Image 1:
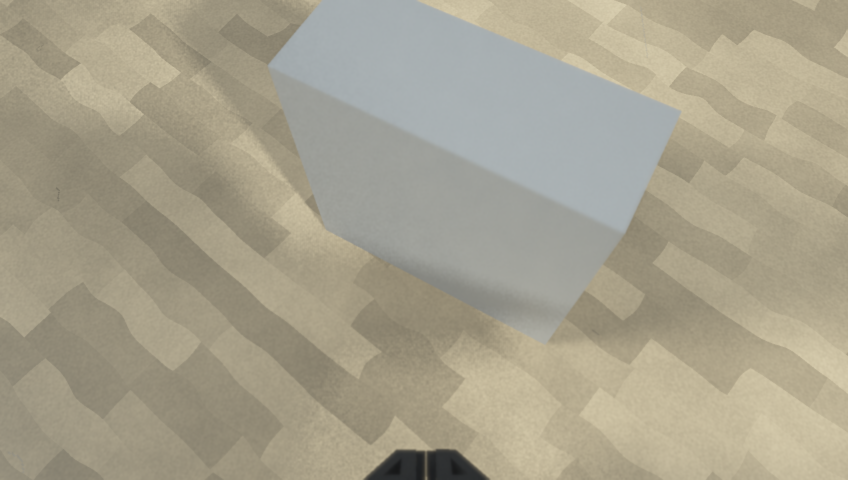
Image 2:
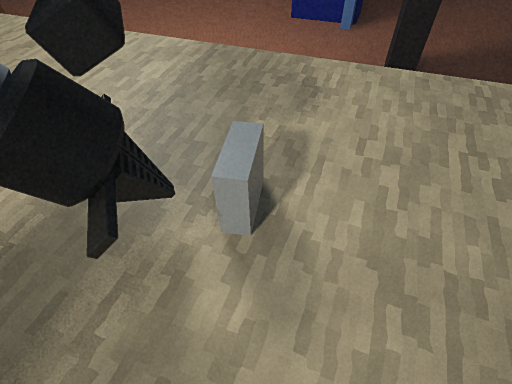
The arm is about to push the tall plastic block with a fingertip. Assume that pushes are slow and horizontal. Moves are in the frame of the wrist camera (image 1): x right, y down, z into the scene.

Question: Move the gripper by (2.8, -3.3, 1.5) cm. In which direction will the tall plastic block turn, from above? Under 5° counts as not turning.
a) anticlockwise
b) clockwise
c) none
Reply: a

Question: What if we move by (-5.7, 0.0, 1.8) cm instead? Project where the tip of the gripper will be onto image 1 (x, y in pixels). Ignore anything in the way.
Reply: (133, 427)
